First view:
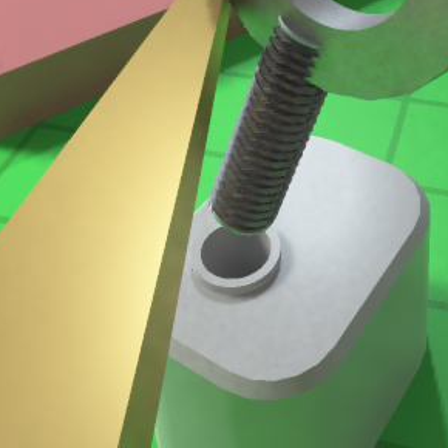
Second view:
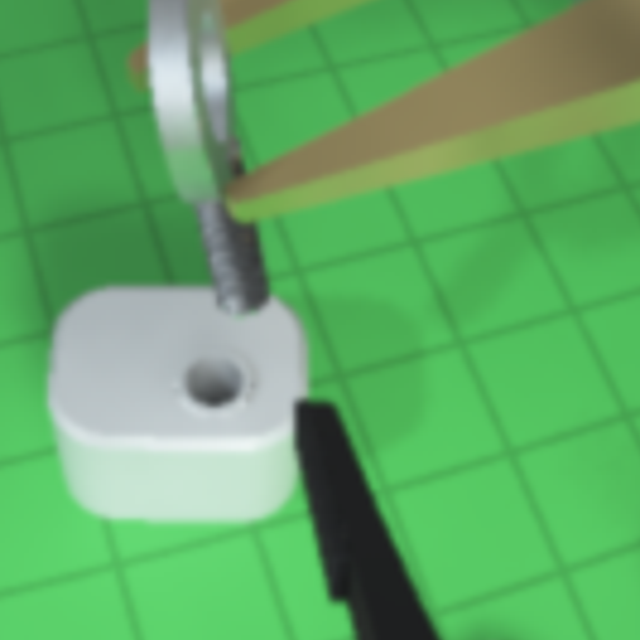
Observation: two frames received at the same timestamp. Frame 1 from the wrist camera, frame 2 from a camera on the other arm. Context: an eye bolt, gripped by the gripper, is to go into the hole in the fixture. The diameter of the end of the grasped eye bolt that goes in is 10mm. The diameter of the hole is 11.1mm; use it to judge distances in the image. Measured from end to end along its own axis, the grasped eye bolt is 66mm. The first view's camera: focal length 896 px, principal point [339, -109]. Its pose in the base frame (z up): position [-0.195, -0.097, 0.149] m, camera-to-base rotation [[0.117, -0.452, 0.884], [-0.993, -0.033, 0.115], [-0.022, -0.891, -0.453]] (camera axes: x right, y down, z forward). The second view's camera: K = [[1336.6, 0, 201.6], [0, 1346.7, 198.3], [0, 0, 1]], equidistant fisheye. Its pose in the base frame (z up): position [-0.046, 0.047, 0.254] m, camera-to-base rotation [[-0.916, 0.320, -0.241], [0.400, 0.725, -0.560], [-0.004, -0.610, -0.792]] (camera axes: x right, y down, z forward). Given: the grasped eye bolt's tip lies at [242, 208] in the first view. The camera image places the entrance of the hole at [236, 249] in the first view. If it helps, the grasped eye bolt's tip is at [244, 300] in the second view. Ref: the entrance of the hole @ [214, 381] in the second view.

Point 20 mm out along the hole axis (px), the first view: [225, 153]
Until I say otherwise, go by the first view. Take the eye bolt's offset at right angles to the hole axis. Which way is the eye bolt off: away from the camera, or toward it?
toward
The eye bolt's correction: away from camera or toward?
Away from the camera.
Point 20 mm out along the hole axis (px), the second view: [214, 323]
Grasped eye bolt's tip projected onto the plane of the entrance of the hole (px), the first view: [250, 293]
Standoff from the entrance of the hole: 17 mm
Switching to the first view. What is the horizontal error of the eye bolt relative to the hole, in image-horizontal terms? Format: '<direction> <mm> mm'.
right 2 mm
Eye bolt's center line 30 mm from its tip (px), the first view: [306, 42]
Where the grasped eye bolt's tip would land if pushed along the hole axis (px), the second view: [242, 350]
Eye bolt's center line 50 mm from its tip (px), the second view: [191, 59]
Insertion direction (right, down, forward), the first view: [0.02, 0.89, 0.45]
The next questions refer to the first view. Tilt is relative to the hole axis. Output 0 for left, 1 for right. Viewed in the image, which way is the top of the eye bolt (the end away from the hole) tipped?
1
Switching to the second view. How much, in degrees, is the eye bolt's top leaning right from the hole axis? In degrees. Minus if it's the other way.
-11.1
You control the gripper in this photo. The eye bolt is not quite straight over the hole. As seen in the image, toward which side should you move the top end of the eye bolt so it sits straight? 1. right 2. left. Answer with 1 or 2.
1
